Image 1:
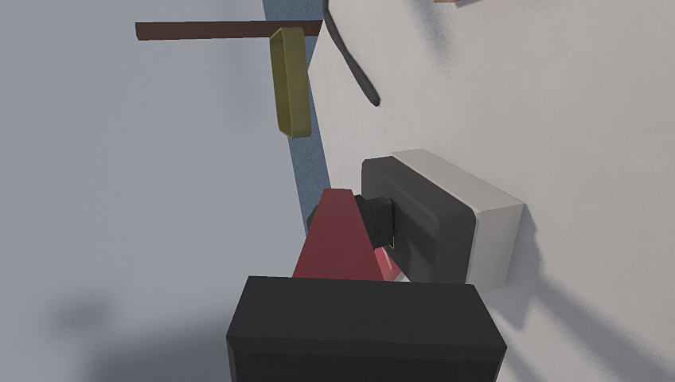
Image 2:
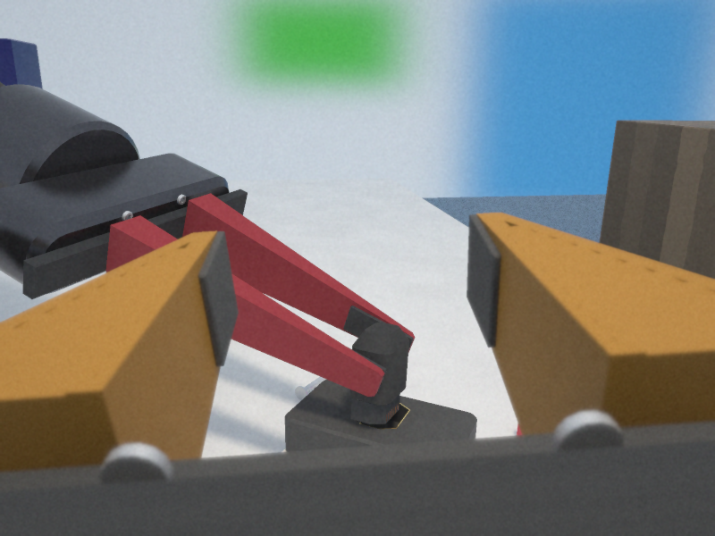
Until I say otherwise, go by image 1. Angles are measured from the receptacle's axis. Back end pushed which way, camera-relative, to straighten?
Toward the camera.
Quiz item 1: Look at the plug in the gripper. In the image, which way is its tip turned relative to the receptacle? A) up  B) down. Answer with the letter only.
A
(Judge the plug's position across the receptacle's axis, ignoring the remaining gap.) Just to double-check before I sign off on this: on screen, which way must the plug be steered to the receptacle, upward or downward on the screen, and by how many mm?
Downward, 2.3 mm
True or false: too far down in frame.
False
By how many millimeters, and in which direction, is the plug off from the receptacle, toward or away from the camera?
4.6 mm toward the camera
